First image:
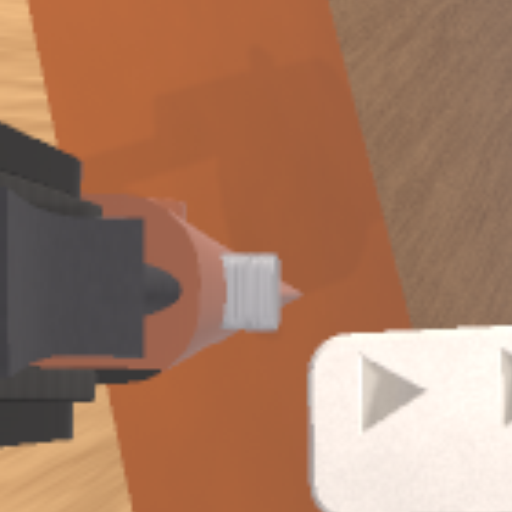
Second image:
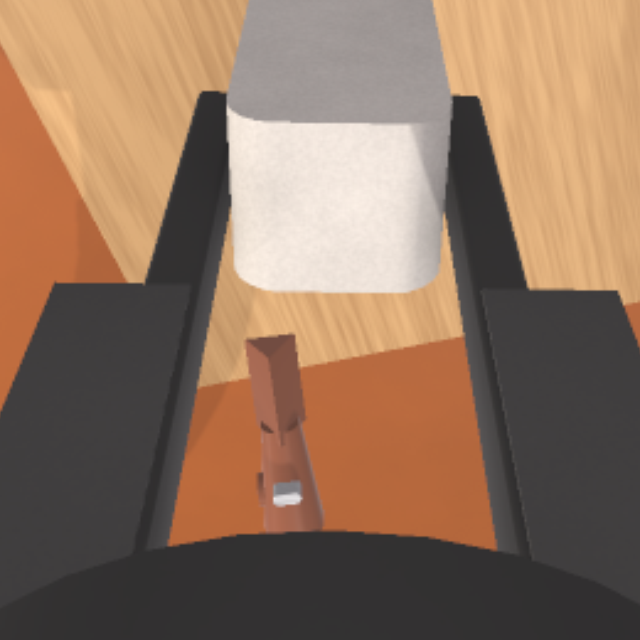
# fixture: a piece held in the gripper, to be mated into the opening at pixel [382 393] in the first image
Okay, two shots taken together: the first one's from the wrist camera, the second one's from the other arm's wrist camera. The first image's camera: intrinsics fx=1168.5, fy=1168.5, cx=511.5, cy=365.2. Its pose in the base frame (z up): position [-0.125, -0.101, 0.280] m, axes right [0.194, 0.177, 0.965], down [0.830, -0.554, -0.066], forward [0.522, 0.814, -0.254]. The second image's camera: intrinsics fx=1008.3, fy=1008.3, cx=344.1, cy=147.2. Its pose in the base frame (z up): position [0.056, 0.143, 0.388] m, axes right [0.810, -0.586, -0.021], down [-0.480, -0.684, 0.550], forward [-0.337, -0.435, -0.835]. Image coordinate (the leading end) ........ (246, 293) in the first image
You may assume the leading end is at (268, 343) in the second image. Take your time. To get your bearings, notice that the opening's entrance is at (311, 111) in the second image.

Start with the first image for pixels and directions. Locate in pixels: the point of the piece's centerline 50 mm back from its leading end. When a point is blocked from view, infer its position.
(101, 289)
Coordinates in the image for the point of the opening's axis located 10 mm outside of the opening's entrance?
(363, 391)
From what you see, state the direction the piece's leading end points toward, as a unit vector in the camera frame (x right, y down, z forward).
[0.01, -0.05, 1.00]
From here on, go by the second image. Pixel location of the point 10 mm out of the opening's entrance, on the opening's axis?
(311, 152)
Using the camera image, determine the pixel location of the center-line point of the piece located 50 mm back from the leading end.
(293, 514)
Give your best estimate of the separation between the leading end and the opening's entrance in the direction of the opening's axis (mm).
61.8 mm
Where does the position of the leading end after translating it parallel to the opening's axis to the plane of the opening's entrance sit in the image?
(262, 116)
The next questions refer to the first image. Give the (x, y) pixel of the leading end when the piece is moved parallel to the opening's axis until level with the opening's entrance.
(393, 334)
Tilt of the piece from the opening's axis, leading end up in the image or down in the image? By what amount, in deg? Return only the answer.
Up, 4°
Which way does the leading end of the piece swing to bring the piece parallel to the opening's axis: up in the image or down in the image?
Down
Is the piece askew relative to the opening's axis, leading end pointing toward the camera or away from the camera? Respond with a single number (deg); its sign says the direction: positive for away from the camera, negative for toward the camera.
12
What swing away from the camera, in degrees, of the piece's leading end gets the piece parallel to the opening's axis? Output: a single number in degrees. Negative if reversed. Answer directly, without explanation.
-12
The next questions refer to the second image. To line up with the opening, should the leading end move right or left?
Right
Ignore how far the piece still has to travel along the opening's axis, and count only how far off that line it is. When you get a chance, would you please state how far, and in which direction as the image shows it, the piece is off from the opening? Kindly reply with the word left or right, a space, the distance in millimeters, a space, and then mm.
left 10.2 mm
